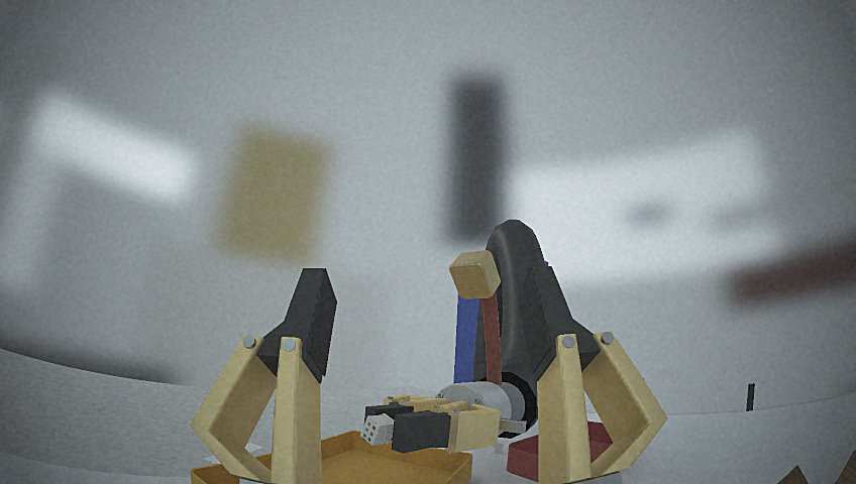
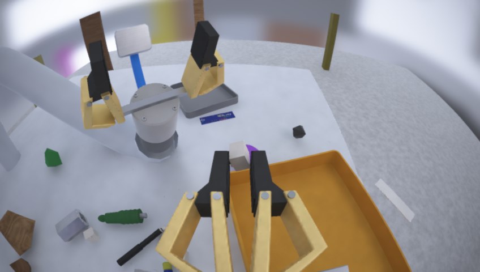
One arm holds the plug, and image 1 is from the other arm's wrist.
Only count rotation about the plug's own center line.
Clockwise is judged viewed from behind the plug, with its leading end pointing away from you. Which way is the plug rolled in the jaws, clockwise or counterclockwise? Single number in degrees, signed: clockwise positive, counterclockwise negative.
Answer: -19
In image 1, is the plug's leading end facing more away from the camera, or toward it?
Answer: toward
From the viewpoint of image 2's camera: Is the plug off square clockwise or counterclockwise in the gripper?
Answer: counterclockwise
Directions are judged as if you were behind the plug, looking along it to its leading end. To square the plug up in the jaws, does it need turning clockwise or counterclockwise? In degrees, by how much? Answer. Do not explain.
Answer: clockwise, 19 deg
